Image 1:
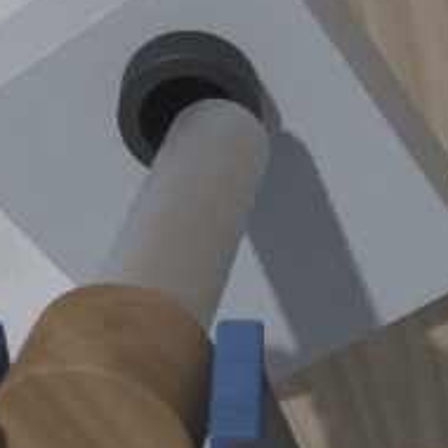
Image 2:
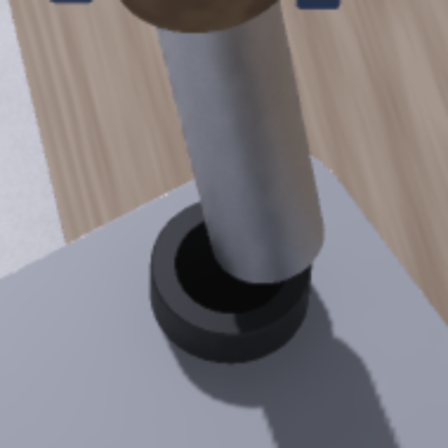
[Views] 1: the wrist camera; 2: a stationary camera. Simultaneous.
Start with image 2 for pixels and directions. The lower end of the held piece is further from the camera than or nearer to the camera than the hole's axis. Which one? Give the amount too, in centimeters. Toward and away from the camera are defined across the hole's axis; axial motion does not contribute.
Further, 0.02 cm
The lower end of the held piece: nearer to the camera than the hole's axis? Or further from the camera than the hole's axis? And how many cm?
Further, 0.02 cm
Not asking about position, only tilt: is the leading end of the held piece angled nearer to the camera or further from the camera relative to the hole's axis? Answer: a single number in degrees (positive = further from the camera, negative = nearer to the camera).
-5
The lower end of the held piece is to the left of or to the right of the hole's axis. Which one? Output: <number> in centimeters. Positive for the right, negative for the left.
+0.53
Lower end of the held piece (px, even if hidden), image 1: (220, 144)
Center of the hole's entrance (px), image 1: (189, 121)
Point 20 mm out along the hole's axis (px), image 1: (185, 188)
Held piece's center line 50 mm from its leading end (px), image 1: (147, 316)
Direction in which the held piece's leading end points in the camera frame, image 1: [0.14, -0.61, 0.78]
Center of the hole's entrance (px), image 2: (231, 264)
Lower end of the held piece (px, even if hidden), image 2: (269, 239)
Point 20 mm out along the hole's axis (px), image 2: (235, 193)
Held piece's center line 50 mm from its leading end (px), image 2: (218, 17)
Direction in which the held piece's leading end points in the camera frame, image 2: [0.10, 0.63, 0.77]
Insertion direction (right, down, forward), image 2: [-0.07, 0.57, 0.82]
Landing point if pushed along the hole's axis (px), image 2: (266, 265)
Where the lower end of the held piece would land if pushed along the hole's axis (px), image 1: (221, 121)
